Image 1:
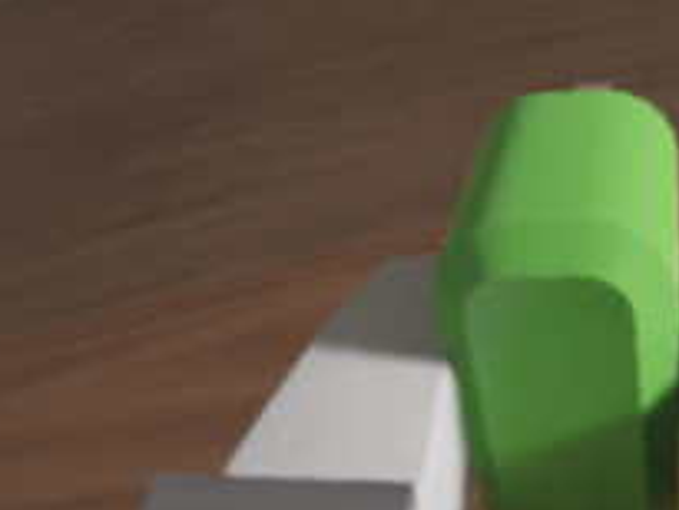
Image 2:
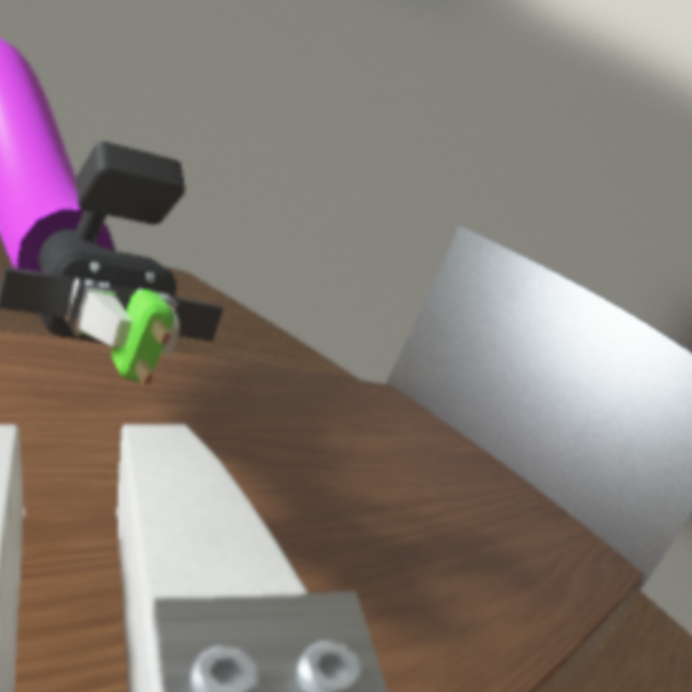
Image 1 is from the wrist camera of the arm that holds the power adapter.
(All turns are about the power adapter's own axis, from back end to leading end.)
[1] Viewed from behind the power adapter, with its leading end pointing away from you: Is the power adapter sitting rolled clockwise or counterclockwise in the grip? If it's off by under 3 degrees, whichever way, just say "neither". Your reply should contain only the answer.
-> Counterclockwise
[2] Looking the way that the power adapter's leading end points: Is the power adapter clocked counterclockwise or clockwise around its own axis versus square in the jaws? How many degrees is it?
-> Counterclockwise, 5 degrees
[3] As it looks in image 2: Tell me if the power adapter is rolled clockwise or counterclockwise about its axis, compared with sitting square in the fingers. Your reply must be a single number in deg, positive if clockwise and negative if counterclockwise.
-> 5
